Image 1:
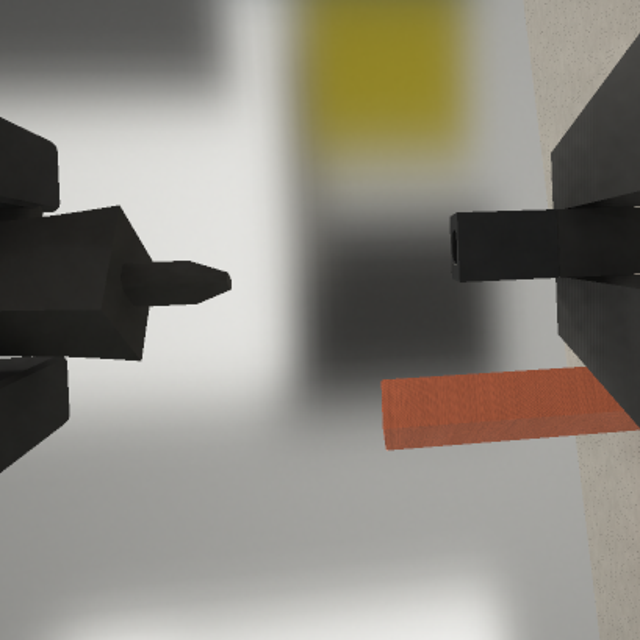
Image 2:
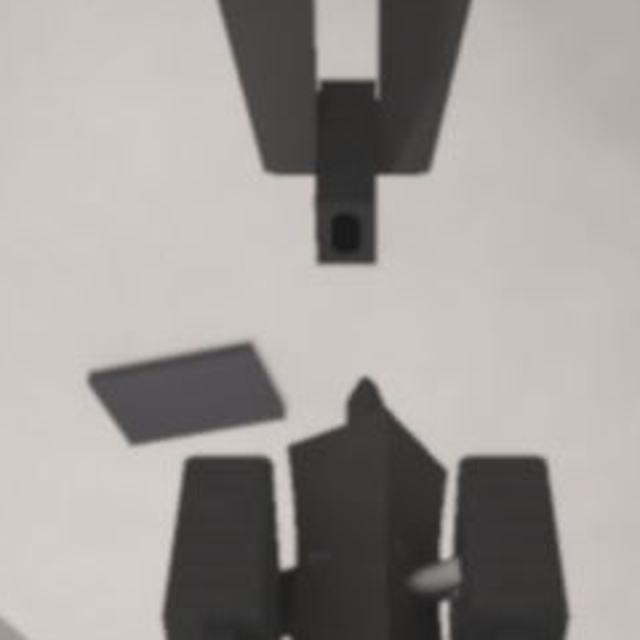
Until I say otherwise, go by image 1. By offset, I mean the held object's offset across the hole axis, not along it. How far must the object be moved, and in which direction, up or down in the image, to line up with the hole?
3 mm up

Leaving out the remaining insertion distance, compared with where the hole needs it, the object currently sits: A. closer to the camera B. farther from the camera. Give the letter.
A

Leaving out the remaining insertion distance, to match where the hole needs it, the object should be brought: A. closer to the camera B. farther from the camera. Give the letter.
B
